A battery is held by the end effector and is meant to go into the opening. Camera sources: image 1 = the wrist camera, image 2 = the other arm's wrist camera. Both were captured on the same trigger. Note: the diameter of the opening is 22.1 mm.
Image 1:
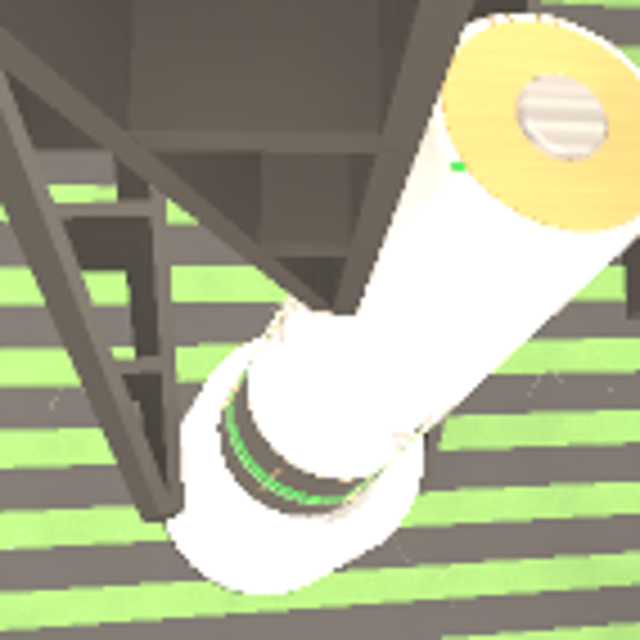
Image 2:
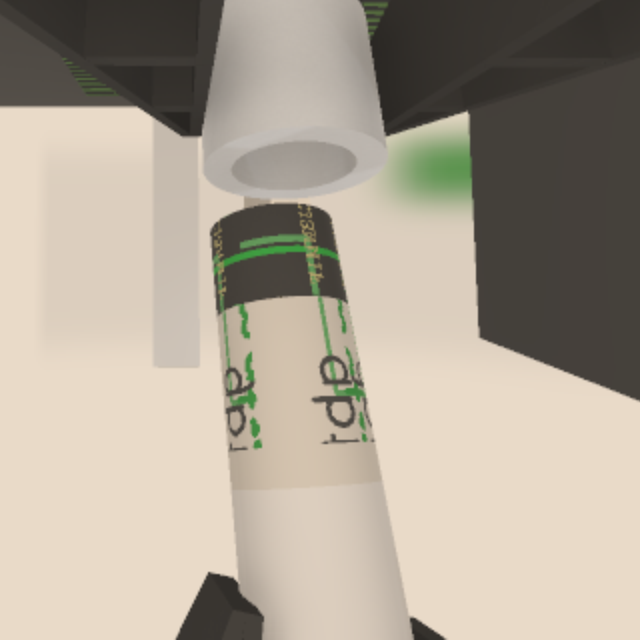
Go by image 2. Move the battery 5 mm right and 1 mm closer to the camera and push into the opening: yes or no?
No. Tilt the battery's rear end 4° left and 5° farther from the camera, pivoting on its leading end. Then make that move, and push it straight in.
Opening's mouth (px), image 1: [308, 444]
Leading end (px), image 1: [297, 438]
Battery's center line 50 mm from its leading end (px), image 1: [454, 247]
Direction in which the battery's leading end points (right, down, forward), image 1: [-0.25, 0.37, 0.89]
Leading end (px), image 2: [270, 226]
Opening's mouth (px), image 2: [293, 168]
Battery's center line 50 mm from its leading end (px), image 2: [318, 580]
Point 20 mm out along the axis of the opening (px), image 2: [302, 279]
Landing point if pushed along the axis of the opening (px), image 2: [266, 171]
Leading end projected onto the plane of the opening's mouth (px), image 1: [277, 458]
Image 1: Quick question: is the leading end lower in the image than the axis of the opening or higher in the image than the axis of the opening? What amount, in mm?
Lower, 2 mm
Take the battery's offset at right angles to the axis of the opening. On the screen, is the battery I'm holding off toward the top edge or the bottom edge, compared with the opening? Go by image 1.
bottom
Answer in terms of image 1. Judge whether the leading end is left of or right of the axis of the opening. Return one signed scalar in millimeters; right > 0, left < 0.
-4
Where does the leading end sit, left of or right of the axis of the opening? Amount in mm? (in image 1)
Left, 4 mm
